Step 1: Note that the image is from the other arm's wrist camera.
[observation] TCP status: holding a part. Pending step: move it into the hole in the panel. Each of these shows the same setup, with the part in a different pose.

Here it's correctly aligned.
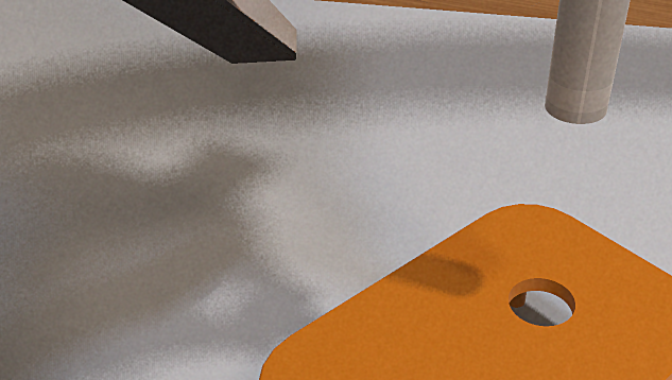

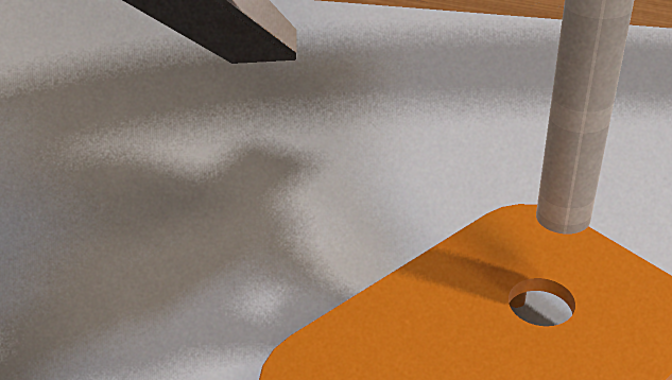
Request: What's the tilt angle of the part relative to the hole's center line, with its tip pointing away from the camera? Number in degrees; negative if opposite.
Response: -1
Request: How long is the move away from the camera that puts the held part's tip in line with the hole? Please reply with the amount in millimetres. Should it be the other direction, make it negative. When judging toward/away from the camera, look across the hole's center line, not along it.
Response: -1.3
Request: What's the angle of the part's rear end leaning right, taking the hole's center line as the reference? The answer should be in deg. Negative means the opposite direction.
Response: -1
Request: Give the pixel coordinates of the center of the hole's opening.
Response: [541, 301]
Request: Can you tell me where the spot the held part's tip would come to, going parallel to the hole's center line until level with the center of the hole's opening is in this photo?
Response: [548, 298]
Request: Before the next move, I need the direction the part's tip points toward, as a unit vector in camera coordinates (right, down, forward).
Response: [0.01, 0.75, 0.66]
